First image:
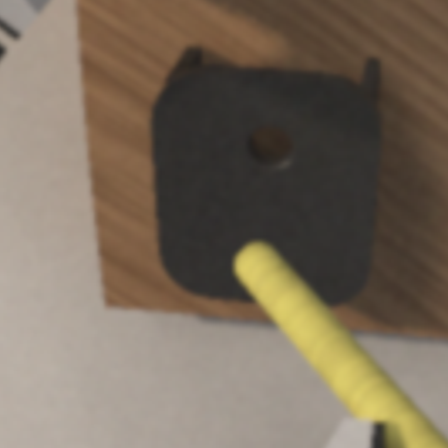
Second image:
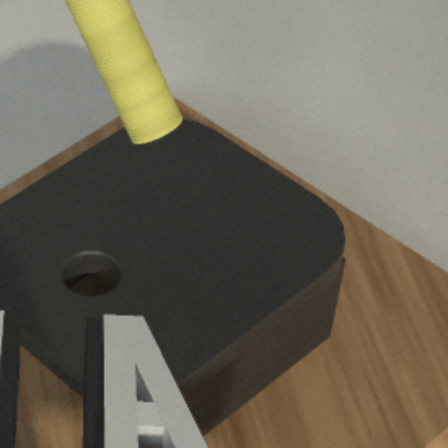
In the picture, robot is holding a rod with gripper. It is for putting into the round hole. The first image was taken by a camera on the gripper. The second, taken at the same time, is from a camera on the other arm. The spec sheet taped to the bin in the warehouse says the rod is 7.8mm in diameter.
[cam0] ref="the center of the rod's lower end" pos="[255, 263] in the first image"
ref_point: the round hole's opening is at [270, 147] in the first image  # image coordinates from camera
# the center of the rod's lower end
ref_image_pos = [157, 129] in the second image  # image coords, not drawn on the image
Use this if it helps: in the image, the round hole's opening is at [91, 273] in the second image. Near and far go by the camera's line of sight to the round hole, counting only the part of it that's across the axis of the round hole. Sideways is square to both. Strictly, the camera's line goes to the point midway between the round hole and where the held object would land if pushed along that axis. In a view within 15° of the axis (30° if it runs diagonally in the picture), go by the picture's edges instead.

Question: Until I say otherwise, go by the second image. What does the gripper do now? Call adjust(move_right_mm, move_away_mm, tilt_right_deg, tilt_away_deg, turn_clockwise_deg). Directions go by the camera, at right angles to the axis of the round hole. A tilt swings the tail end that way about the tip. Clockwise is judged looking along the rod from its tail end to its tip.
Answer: adjust(-8.9, -9.7, 26, -22, 0)

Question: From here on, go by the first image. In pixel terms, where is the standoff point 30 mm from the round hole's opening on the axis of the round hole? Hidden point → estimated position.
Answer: [240, 231]

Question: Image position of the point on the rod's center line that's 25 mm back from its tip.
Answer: [317, 333]

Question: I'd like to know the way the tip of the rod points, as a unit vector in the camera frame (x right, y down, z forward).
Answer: [-0.50, -0.55, 0.66]

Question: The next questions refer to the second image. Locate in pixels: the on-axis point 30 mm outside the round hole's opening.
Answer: [91, 113]

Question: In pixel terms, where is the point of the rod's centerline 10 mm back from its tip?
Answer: [127, 66]

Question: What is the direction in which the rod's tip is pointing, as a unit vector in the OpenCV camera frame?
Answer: [0.44, 0.82, 0.36]

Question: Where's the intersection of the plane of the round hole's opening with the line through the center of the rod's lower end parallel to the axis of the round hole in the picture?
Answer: [152, 227]

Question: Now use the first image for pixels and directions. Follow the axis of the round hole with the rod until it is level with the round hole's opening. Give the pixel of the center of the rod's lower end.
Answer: [272, 208]

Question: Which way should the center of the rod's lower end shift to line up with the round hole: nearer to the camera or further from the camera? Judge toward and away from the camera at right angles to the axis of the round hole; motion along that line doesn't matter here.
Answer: Nearer
